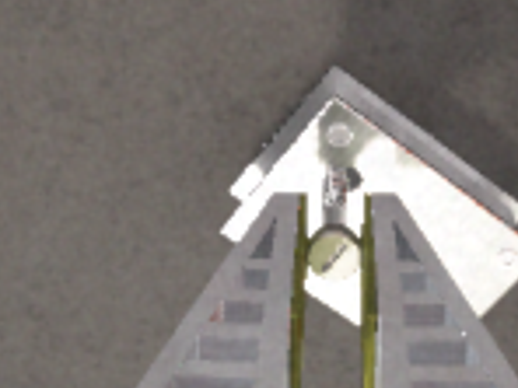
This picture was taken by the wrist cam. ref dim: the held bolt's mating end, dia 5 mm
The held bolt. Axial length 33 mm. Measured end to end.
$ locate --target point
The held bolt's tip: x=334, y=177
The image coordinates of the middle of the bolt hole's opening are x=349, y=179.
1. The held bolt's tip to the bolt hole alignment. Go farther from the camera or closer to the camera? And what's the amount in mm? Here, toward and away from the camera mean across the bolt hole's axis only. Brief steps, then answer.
Tip at x=334, y=177, bolt hole at x=349, y=179
Gap along the axis ≈ 1.9 mm
Pushed straight in, it lands at x=334, y=173
Its miss has a component of 6.1 px closer to the camera
Scale that way ≈ 4.65 px/mm
Offset = 6.1 / 4.65 = 1.3 mm
Answer: farther, 1.3 mm

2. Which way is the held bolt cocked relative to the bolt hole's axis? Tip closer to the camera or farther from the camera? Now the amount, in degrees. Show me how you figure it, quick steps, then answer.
If it were straight, the held bolt would be seen about 24° from end-on
It's seen about 25° from end-on
Its tail end leans 25 - 24 = 1° farther from the camera, so its tip points closer to the camera
Answer: closer, 1°
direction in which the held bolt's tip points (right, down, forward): [0.05, -0.36, 0.93]
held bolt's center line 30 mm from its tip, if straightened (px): x=333, y=248
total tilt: 1°
